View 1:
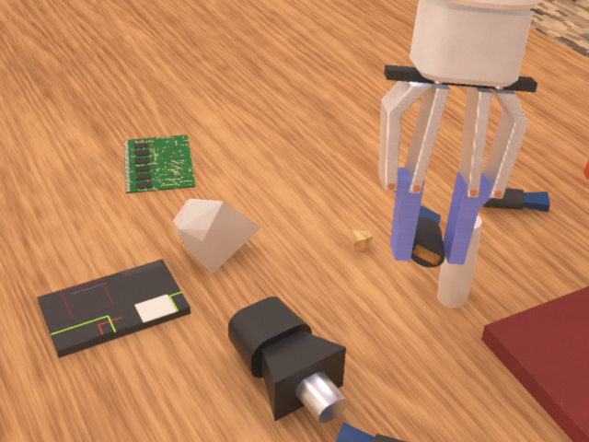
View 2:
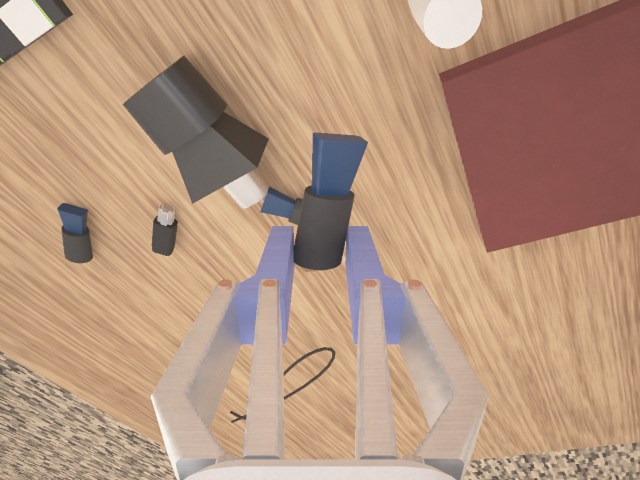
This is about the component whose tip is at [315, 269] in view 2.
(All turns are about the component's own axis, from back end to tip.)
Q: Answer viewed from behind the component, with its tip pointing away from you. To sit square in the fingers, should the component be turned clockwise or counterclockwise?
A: Clockwise

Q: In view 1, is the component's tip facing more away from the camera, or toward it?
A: Toward
